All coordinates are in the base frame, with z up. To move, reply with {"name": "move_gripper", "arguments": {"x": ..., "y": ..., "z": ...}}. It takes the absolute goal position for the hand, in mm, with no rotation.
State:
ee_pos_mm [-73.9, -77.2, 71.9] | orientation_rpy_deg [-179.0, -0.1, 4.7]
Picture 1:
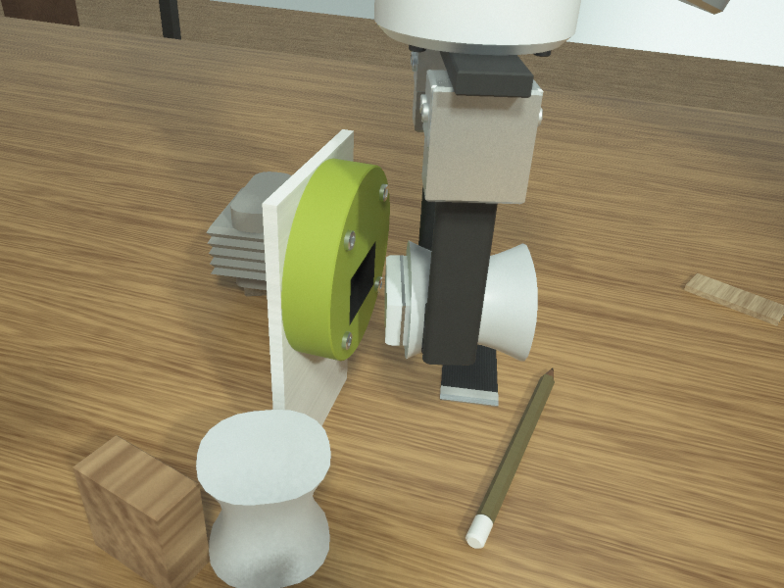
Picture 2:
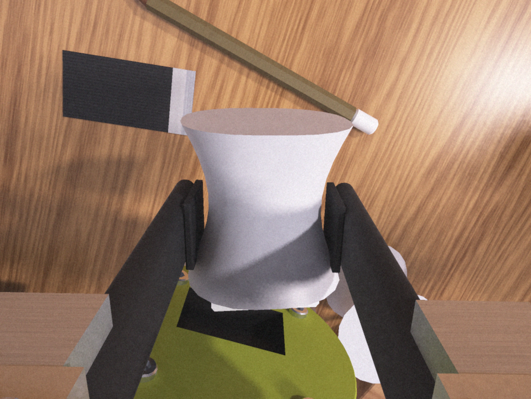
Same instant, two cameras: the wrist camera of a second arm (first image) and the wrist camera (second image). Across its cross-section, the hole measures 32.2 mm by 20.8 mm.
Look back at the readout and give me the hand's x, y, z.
[-73.9, -77.2, 71.9]
